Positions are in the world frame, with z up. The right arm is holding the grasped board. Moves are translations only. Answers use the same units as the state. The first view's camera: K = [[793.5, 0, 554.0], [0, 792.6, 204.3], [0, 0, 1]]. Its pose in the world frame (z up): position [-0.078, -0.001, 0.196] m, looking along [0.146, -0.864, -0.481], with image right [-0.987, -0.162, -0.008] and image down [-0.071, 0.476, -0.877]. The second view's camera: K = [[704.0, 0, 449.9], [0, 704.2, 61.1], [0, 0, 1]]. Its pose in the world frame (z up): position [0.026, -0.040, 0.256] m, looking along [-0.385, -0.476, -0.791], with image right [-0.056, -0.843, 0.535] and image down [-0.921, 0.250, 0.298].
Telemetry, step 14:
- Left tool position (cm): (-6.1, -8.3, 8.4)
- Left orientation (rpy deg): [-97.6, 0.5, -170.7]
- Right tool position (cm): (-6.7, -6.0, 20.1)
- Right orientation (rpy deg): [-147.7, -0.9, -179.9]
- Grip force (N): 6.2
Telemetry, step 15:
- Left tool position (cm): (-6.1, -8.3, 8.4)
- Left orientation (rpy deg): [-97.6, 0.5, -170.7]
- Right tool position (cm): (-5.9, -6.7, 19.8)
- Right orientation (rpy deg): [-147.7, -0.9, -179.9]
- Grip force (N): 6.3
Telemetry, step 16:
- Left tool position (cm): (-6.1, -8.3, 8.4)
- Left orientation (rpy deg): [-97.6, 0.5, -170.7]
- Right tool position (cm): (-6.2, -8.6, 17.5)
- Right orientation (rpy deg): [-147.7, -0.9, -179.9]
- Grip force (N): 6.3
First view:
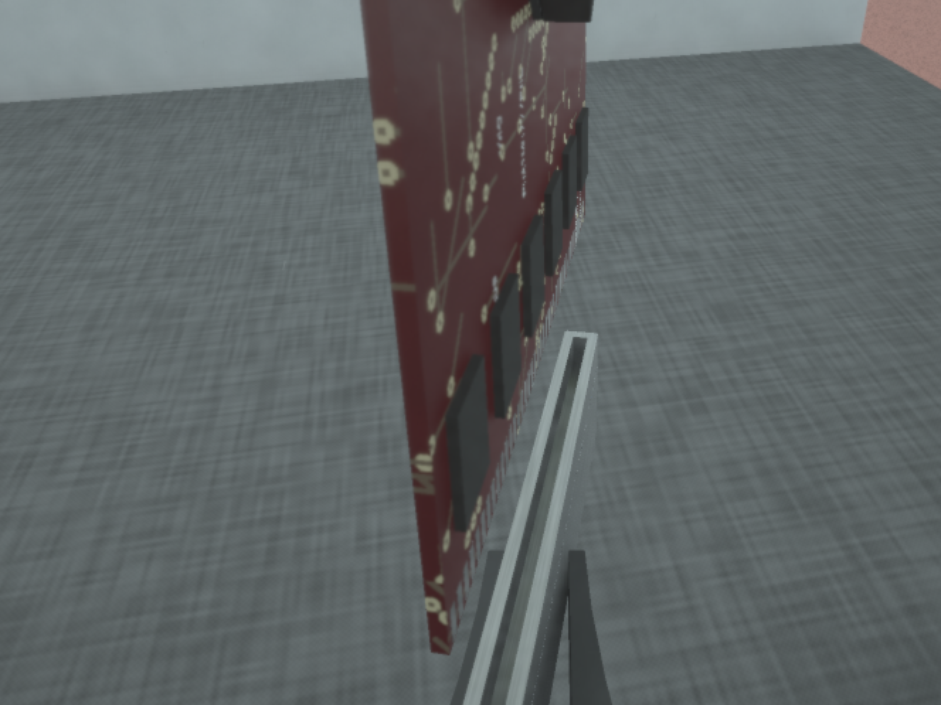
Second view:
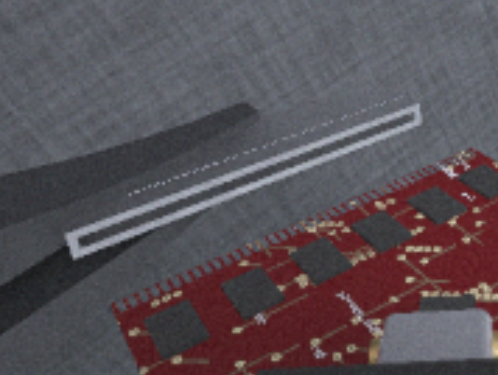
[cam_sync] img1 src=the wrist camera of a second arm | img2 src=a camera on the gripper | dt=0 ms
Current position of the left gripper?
(-6.1, -8.3, 8.4)
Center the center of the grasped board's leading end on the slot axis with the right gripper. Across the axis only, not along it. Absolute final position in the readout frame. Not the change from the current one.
(-6.2, -8.6, 17.5)
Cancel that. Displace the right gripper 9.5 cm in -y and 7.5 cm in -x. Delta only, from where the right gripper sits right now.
(-7.5, -9.5, 0.0)
